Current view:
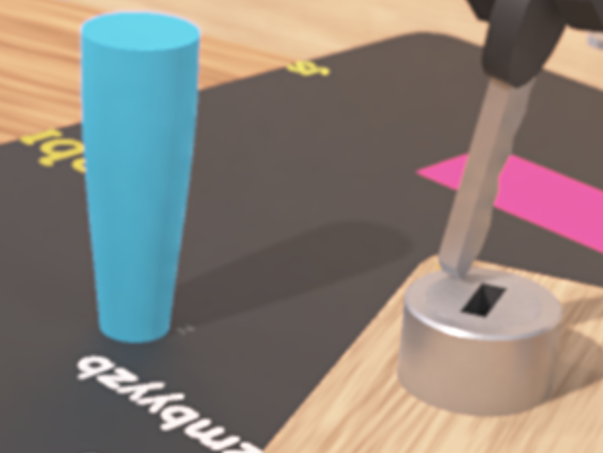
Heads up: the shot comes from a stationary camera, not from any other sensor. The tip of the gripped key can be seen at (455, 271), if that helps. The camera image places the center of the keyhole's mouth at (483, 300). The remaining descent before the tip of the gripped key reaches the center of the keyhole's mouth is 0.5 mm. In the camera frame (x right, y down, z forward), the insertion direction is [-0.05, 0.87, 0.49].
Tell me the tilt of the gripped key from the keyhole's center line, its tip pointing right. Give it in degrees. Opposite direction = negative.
-9
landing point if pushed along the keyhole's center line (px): (455, 274)
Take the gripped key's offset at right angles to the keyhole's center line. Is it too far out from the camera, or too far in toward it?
Too far out from the camera, 7 mm.
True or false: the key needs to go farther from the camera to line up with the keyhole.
False
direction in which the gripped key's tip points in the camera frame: [-0.20, 0.80, 0.57]
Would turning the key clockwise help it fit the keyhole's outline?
No.
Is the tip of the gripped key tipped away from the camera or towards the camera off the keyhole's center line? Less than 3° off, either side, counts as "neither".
away
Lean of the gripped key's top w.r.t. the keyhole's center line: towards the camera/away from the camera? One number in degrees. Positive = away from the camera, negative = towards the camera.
-5
